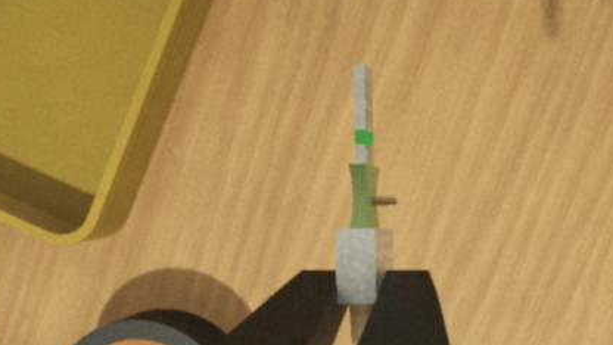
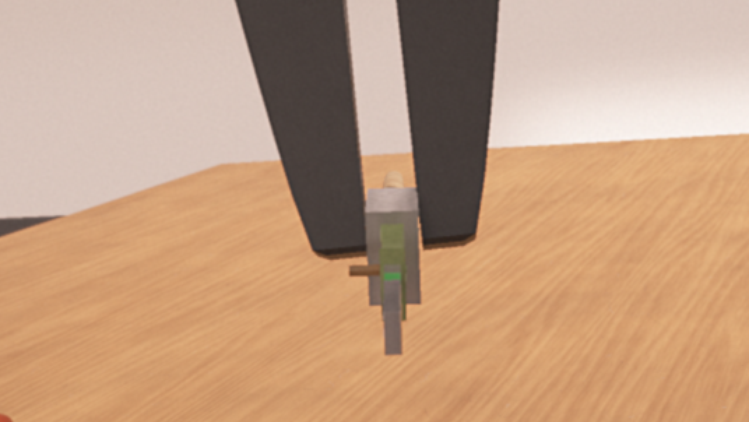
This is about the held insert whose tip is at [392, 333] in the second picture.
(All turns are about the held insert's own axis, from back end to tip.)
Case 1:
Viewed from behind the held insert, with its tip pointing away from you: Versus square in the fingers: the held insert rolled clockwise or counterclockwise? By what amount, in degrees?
counterclockwise, 4°
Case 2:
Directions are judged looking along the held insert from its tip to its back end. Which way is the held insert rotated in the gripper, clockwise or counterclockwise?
clockwise
